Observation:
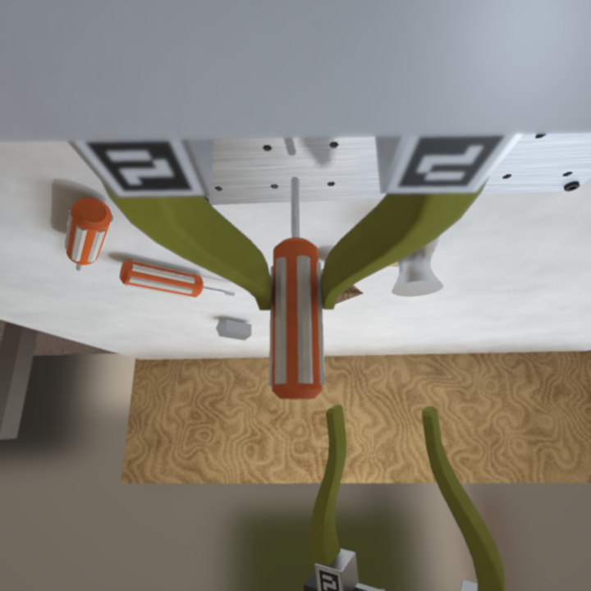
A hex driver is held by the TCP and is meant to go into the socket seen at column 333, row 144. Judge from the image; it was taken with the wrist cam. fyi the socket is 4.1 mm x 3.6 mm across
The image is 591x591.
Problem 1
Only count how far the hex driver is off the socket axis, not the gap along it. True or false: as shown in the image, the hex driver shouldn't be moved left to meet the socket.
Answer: True
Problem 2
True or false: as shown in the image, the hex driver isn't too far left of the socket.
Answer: False
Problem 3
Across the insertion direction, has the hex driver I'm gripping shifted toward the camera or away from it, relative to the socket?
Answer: It has shifted away from the camera.
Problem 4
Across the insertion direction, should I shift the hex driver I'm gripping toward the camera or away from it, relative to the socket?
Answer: I should shift it toward the camera.
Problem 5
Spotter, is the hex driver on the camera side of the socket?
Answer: No
